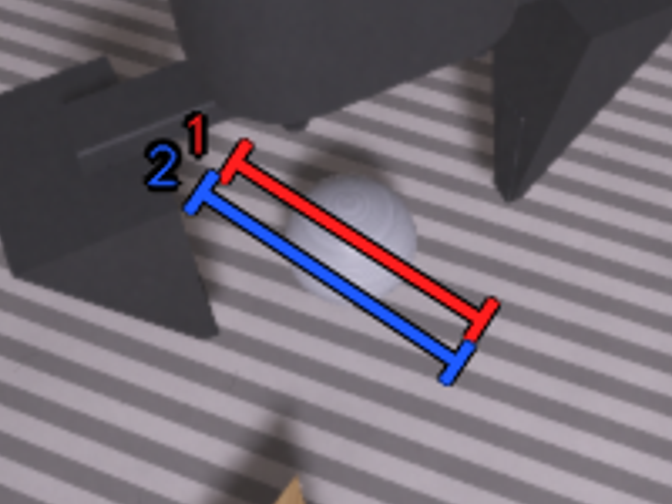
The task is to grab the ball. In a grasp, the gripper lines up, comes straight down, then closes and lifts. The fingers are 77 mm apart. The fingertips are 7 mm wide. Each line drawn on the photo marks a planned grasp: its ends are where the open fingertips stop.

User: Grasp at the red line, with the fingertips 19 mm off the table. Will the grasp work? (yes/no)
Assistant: yes
